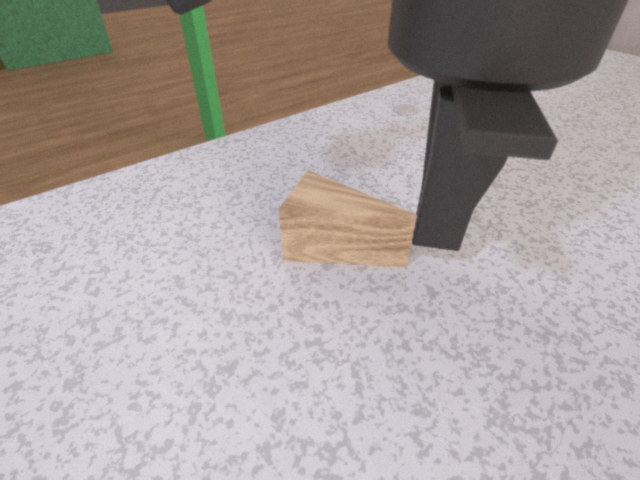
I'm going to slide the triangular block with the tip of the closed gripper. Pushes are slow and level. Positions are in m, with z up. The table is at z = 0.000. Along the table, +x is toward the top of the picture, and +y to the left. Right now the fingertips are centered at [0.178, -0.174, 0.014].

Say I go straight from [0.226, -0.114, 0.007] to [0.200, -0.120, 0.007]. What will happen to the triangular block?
It slides, and turns counterclockwise by about 25° (seen from above).
